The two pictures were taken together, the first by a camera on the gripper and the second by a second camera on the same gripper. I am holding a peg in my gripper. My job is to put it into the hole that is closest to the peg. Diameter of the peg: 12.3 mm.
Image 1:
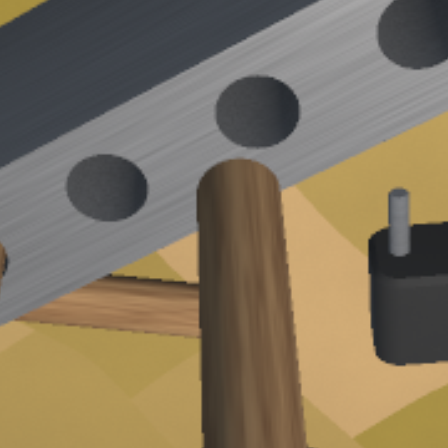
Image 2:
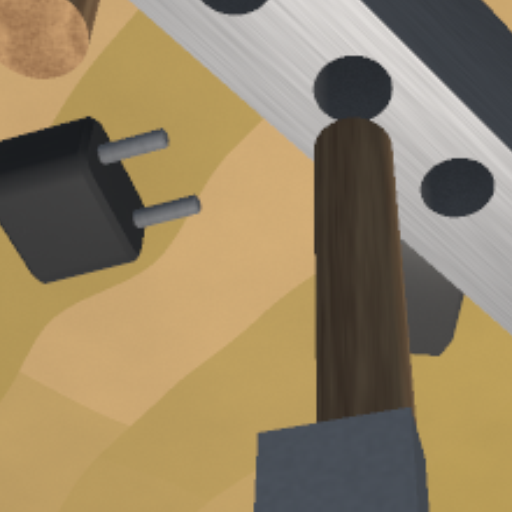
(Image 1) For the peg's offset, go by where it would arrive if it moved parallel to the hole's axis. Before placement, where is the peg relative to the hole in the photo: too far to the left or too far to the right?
It's too far to the left.
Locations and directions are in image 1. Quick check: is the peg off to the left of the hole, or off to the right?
It's off to the left.
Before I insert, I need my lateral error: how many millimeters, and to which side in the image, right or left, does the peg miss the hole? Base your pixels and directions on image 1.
3.4 mm, left
